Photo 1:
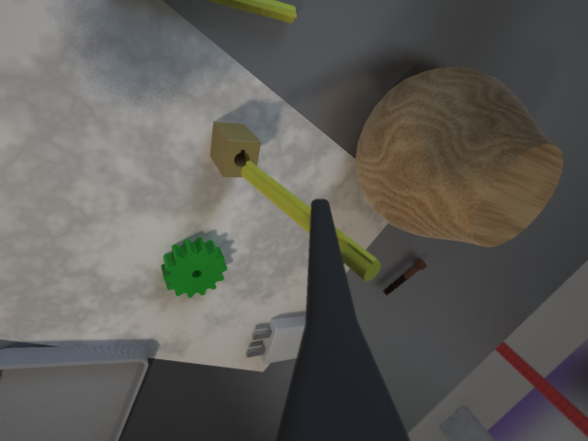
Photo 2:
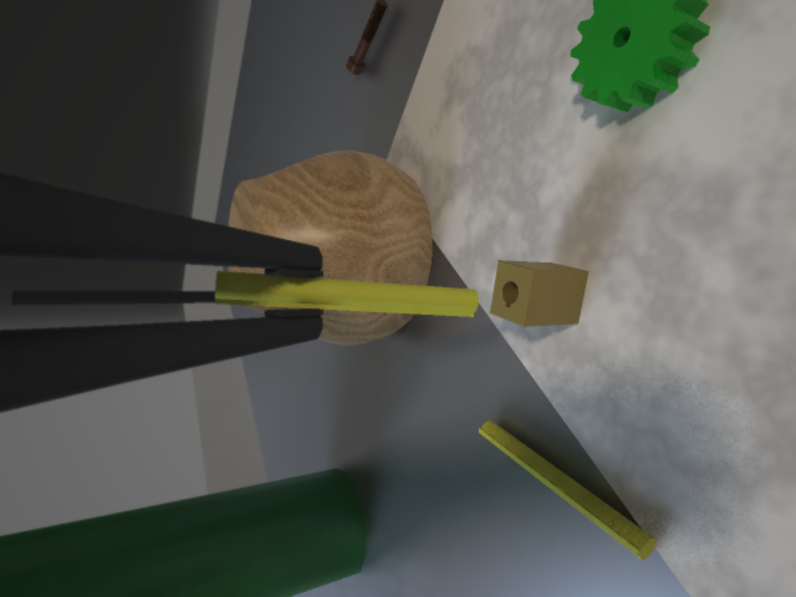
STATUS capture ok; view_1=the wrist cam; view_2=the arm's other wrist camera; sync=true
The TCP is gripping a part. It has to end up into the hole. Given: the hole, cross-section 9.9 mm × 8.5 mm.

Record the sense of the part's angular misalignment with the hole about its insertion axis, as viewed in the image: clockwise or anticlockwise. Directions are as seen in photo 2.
anticlockwise

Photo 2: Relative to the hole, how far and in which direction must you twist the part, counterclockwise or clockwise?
Twist it 13° clockwise.

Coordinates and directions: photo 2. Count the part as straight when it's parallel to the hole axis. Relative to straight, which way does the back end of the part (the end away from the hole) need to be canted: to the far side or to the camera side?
Camera side

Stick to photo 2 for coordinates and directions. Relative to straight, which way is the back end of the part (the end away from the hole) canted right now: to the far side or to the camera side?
Far side

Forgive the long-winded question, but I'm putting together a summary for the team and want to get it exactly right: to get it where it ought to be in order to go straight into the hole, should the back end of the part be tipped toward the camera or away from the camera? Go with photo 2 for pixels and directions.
Toward

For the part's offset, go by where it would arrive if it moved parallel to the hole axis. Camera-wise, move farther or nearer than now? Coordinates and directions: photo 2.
Farther

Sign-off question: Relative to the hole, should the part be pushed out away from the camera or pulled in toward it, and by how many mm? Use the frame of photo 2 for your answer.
Out away from the camera, 2.7 mm

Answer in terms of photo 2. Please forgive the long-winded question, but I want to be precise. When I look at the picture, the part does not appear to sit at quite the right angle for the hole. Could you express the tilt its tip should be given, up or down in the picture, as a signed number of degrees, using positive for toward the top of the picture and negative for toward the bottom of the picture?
+4°

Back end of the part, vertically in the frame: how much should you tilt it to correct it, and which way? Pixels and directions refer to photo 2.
4°, down

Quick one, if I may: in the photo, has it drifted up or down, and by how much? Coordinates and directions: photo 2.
Down, 3.0 mm

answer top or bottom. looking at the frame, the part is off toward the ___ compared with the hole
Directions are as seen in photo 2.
bottom

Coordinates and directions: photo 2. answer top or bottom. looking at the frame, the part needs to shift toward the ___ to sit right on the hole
top
